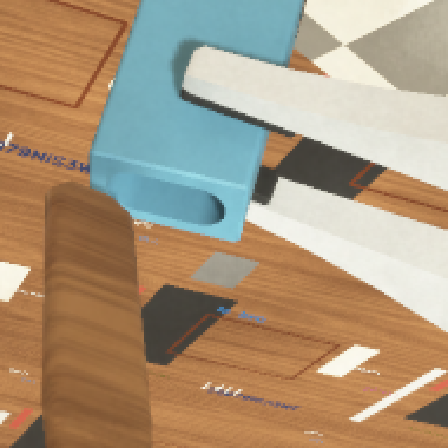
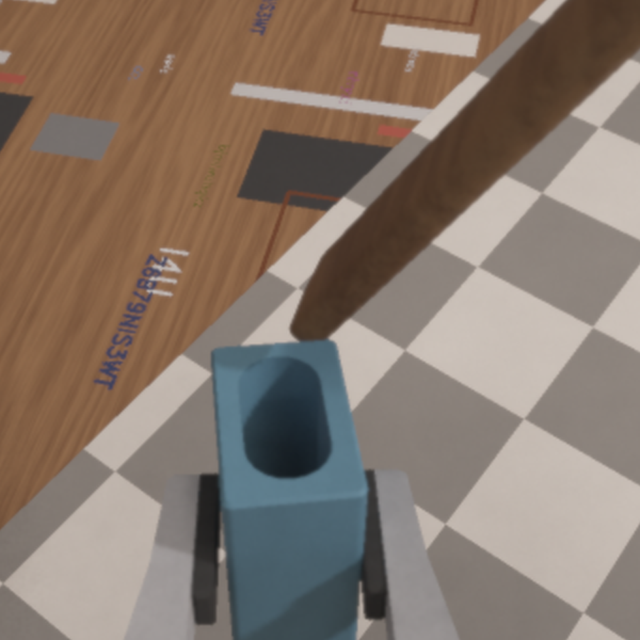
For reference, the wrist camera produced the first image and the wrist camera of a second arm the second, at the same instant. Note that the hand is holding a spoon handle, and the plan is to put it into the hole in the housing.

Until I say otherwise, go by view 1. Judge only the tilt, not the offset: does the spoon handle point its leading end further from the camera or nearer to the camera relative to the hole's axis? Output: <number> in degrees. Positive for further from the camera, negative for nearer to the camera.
31
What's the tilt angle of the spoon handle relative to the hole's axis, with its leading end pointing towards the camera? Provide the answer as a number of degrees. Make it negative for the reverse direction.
-31
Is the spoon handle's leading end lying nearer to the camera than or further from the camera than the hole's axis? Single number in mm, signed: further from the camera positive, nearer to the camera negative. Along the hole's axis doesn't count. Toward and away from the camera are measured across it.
-1.7
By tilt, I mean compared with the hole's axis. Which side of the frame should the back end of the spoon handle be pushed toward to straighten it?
Left
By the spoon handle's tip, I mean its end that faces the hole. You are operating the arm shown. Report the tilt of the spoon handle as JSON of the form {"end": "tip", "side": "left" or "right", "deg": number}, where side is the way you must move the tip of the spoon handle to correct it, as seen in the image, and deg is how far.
{"end": "tip", "side": "right", "deg": 11}
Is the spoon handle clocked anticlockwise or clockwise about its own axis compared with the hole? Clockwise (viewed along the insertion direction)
clockwise
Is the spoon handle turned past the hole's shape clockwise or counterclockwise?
clockwise
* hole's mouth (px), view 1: (165, 199)
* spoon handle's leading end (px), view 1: (88, 195)
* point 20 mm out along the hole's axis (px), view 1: (126, 324)
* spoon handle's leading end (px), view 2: (305, 314)
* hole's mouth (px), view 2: (283, 413)
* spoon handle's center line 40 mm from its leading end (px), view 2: (577, 45)
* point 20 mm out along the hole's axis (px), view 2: (281, 250)
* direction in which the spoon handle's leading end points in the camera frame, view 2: [-0.52, 0.48, 0.71]
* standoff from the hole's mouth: 4.4 mm
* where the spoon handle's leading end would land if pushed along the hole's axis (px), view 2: (305, 346)
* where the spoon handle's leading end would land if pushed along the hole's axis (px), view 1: (97, 169)
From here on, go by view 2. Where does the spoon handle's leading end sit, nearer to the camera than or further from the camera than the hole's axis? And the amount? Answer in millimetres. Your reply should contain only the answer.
further, 10.0 mm
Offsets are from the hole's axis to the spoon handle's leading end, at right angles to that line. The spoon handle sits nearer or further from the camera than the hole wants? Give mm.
Further, 10.0 mm.
